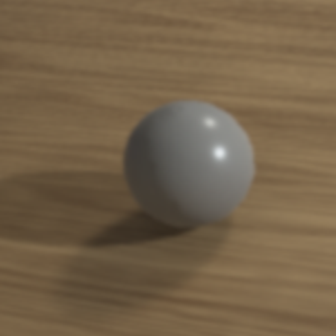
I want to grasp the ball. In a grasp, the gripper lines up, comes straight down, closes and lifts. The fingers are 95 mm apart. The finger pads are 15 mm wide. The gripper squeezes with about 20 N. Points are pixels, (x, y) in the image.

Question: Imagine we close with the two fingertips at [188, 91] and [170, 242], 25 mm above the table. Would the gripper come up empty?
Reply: No
